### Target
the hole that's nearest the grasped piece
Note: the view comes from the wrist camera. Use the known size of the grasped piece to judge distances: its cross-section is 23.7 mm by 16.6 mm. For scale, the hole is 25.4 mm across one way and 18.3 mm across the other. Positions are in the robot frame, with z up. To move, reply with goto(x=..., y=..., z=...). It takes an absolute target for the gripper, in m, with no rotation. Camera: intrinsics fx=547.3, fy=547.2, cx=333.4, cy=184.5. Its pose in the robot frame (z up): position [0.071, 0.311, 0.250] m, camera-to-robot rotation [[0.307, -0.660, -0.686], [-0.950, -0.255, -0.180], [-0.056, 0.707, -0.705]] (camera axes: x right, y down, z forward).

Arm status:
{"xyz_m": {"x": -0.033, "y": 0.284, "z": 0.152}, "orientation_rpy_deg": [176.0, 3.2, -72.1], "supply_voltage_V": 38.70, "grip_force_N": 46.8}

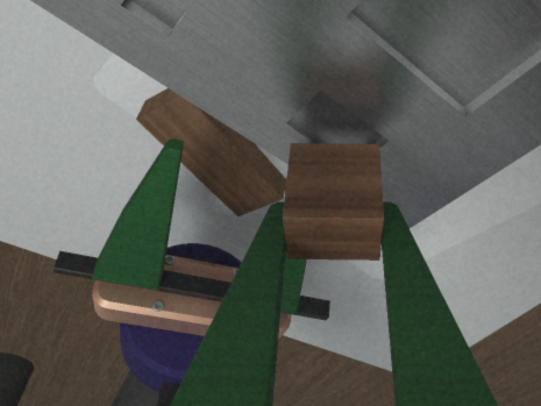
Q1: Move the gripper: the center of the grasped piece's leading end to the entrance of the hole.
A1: goto(x=-0.029, y=0.286, z=0.144)
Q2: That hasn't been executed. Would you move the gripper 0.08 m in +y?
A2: goto(x=-0.033, y=0.364, z=0.152)
